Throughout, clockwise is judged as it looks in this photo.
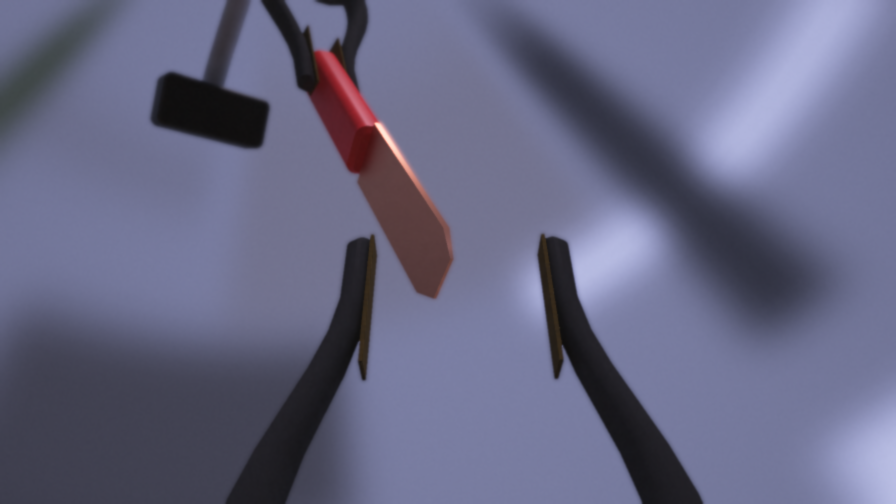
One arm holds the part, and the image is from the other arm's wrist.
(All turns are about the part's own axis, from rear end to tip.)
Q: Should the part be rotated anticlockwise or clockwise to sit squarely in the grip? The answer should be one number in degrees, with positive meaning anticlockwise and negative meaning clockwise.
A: -10

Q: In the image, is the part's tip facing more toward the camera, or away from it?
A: toward

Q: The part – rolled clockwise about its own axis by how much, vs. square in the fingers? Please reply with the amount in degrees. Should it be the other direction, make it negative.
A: -10
